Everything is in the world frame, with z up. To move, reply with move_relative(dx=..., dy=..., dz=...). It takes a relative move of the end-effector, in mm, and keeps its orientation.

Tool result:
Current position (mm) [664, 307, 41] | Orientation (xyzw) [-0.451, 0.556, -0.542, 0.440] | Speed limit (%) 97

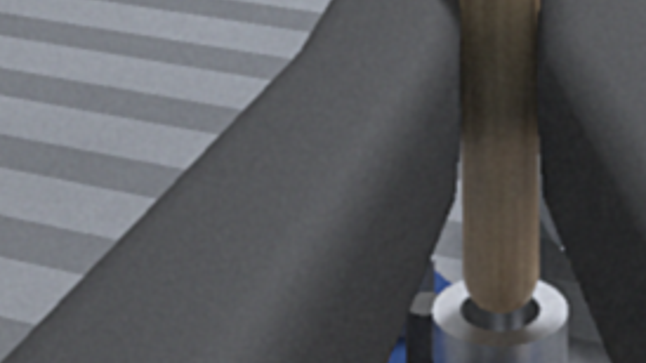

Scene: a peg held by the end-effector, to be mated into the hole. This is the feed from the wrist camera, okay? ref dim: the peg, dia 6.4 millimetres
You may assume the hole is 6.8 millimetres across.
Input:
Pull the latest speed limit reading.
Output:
97%
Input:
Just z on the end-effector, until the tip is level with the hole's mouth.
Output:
move_relative(dx=0, dy=0, dz=0)
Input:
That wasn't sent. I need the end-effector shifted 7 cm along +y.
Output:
move_relative(dx=0, dy=70, dz=0)
